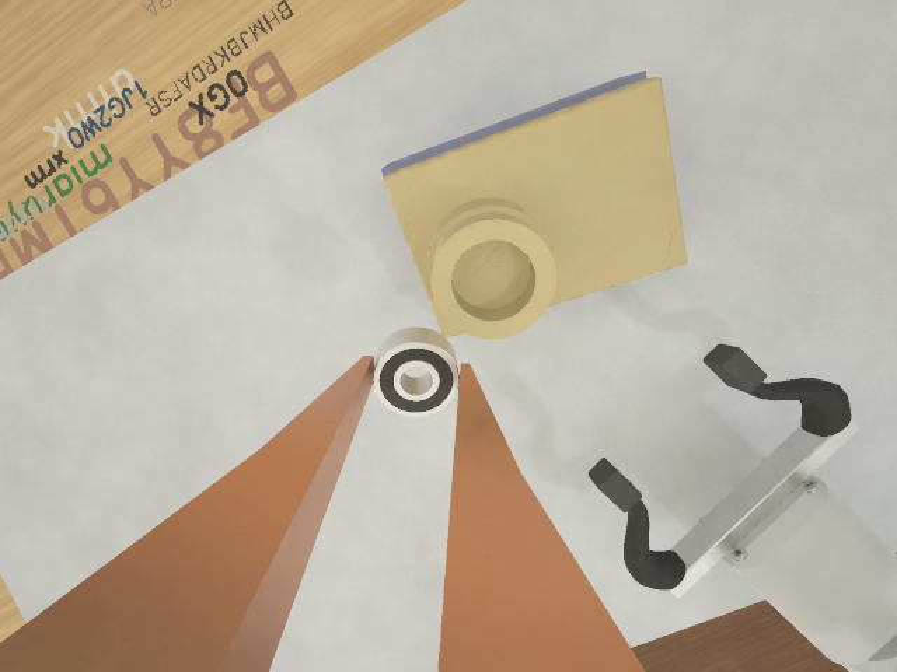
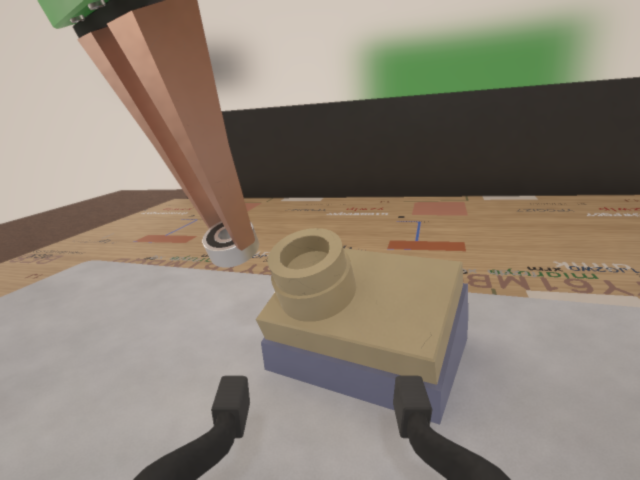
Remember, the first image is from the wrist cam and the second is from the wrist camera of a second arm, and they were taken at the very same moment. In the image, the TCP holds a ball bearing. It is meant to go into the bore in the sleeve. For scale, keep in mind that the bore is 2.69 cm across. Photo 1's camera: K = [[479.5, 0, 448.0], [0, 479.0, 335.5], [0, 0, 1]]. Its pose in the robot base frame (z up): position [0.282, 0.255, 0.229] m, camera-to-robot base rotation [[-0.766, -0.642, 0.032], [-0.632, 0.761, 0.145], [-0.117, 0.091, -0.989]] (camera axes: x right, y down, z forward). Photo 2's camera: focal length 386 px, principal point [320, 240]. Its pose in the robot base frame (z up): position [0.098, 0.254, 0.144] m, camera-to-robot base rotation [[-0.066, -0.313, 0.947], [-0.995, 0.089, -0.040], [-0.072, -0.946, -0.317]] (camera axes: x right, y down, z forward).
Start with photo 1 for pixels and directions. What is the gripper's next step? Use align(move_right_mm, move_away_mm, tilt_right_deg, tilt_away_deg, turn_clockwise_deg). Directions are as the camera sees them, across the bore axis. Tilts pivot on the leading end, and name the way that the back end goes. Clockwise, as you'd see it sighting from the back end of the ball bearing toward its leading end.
align(25.3, -24.0, -4, 0, 0)

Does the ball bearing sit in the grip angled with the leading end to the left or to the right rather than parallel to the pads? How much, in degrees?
7° left
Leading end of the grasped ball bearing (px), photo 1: [416, 364]
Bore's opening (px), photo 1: [493, 282]
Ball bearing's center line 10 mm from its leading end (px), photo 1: [416, 379]
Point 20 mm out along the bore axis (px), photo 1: [499, 304]
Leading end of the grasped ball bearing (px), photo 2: [234, 249]
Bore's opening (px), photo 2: [304, 251]
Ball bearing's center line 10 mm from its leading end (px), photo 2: [228, 235]
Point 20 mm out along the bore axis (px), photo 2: [293, 220]
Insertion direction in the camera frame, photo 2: [0.23, 0.78, 0.58]
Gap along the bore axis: 9 mm
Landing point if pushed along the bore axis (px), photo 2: [241, 263]
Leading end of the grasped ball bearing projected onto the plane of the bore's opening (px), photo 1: [417, 351]
